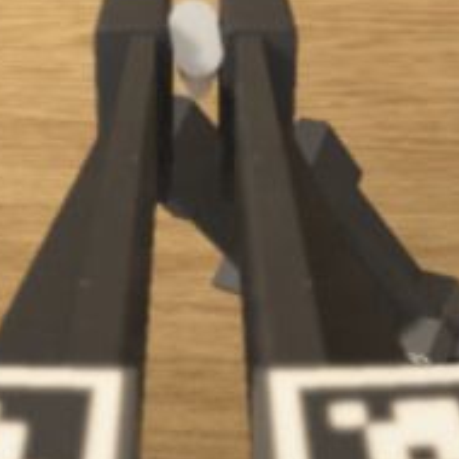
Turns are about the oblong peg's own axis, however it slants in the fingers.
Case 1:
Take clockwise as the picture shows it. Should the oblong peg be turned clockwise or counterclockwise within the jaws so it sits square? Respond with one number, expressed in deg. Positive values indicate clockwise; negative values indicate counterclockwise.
9

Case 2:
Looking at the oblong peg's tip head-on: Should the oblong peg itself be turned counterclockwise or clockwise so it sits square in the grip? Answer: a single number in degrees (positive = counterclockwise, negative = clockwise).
9
